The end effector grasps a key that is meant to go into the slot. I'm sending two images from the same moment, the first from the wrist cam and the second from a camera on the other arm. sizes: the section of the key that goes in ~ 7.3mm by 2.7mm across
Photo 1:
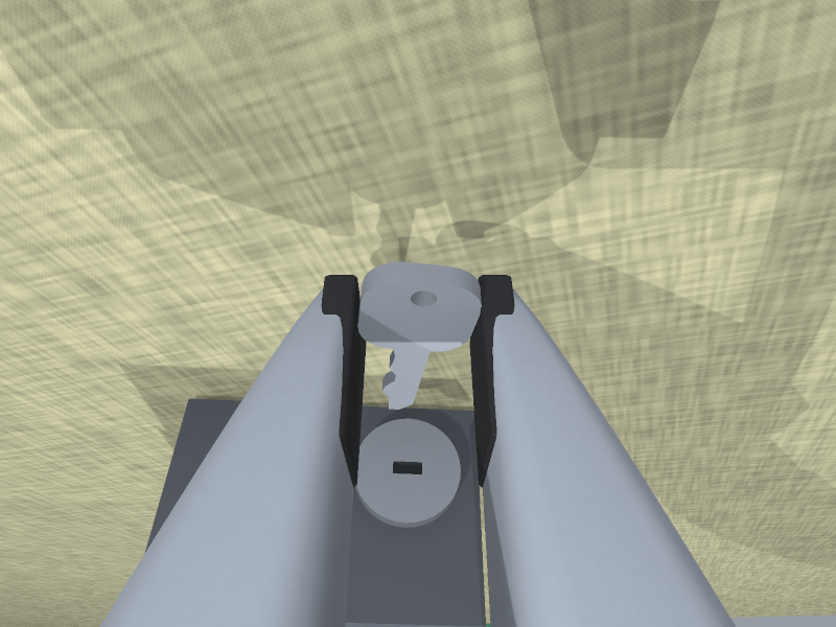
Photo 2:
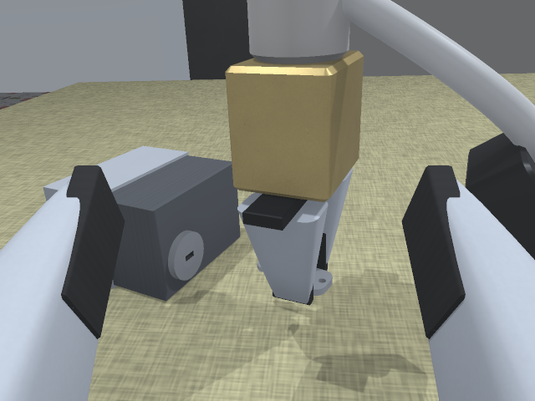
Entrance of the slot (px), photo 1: (407, 467)
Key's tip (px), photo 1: (393, 403)
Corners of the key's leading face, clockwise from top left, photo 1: (388, 397), (399, 397), (398, 409), (388, 408)
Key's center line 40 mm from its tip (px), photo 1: (424, 288)
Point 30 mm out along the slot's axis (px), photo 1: (413, 421)
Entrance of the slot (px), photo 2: (189, 256)
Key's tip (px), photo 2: (258, 264)
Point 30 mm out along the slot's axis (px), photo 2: (232, 266)
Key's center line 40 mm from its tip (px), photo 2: (322, 283)
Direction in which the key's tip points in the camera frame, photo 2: [-0.84, -0.18, 0.51]
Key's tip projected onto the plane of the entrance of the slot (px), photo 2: (194, 248)
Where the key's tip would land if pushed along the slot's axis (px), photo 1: (389, 476)
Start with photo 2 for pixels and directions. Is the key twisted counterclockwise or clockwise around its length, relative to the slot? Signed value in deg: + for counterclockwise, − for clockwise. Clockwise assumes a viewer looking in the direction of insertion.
1
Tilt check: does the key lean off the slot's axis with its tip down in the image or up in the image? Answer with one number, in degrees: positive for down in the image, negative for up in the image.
-3
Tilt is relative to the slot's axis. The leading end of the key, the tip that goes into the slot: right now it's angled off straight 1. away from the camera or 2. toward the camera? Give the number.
1
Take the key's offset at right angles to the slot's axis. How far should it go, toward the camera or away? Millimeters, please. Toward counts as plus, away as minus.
+3 mm
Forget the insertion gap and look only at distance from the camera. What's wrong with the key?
Too far from the camera.
